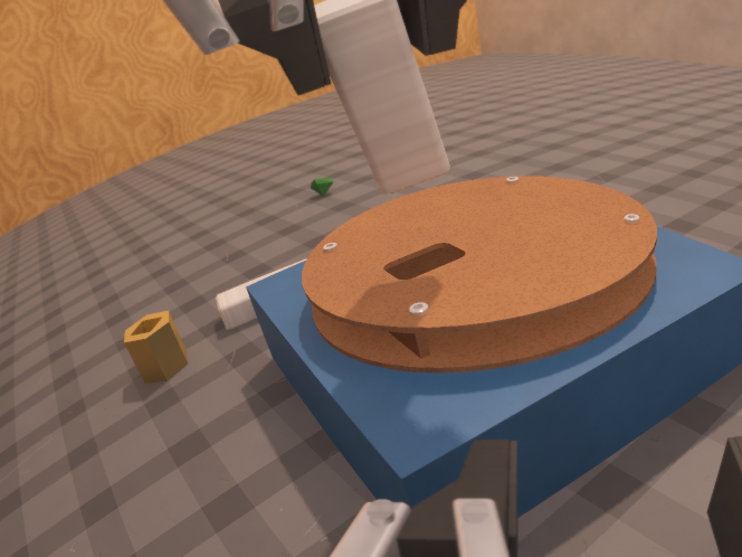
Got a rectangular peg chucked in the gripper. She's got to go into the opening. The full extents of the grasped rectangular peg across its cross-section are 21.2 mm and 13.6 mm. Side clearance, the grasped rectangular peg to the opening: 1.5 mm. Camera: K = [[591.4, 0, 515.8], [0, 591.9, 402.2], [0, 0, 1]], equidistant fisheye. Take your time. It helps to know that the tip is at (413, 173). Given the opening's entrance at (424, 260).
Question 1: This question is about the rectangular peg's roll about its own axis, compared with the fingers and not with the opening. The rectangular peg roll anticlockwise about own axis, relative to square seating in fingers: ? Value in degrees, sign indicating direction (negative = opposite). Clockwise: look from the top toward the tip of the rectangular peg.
-11
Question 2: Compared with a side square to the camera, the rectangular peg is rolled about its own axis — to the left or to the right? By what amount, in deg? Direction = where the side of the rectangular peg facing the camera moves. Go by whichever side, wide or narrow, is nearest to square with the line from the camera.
left, 2 deg
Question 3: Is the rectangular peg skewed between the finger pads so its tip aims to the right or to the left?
right
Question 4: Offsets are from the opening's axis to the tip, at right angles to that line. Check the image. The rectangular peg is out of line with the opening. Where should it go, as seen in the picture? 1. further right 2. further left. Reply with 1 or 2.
2
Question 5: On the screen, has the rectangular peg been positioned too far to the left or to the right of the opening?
It has been positioned too far to the right.
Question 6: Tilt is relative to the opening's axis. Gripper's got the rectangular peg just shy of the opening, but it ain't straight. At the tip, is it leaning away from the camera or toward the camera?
Away
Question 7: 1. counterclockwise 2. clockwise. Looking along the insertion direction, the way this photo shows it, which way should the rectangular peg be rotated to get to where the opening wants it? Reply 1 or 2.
1
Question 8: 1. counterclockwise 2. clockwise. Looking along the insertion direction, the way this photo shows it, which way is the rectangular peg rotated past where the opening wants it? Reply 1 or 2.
2
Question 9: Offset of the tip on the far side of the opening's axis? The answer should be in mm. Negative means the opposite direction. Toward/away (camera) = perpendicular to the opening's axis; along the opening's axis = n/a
+1
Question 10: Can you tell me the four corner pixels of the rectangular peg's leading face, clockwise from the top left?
(381, 174), (440, 152), (448, 173), (386, 195)
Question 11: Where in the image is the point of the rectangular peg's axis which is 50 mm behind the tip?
(358, 26)
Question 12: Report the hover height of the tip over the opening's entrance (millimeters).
28 mm
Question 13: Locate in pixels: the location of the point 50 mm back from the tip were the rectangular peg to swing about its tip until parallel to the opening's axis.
(384, 7)
